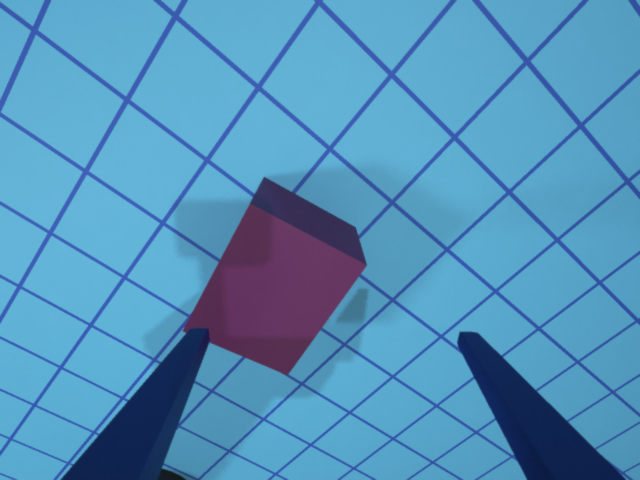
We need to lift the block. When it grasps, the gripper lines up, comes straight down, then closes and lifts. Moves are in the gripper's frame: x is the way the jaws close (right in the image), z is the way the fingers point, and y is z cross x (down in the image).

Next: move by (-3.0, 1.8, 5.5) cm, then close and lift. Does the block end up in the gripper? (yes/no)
yes

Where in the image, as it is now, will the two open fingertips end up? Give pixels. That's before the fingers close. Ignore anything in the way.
(183, 292) and (357, 295)

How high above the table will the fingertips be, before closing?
4.4 cm
